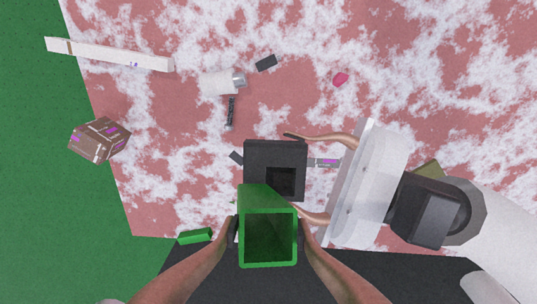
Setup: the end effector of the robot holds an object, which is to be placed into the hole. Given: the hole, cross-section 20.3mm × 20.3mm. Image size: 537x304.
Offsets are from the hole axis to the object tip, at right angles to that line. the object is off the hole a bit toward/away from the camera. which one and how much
away, 10 mm
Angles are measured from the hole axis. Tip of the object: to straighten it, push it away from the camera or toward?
Toward
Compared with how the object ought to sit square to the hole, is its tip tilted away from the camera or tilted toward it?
Away from the camera
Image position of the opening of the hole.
x=280, y=181
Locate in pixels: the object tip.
x=252, y=199
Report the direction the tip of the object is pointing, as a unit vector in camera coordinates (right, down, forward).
[-0.15, -0.01, 0.99]
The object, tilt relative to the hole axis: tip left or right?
left
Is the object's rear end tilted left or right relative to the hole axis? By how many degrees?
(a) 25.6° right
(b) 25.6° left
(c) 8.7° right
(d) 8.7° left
c
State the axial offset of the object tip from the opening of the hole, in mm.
7 mm
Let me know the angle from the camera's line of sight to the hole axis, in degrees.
18.4°
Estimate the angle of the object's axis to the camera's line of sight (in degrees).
11.7°
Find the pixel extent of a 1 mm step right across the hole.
1.5
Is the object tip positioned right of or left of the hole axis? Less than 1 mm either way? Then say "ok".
left
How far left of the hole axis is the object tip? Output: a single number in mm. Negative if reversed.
18
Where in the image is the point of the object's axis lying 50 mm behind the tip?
x=261, y=221
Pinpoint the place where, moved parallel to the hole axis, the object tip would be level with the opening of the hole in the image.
x=253, y=195
